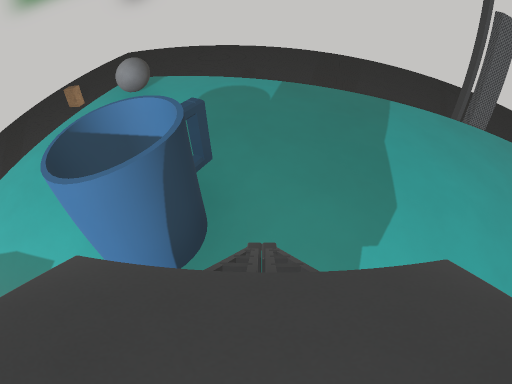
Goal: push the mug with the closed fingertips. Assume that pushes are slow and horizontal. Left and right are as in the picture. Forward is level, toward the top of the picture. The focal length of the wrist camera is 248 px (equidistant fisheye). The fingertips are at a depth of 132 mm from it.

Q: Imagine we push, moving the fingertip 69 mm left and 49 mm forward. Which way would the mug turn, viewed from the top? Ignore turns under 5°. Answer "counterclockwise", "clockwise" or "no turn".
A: counterclockwise

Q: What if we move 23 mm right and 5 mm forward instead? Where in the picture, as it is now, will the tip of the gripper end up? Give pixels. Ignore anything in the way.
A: (303, 250)
